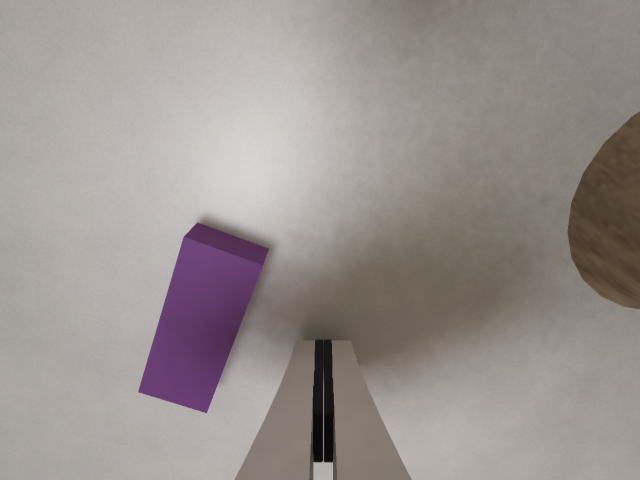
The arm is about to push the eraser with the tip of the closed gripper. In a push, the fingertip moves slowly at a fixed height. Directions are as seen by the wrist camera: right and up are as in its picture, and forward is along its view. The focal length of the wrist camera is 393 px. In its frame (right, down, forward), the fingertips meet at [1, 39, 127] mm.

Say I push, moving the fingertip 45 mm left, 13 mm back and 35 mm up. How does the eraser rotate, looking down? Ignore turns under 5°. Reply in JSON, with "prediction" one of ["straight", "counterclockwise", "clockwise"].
{"prediction": "counterclockwise"}
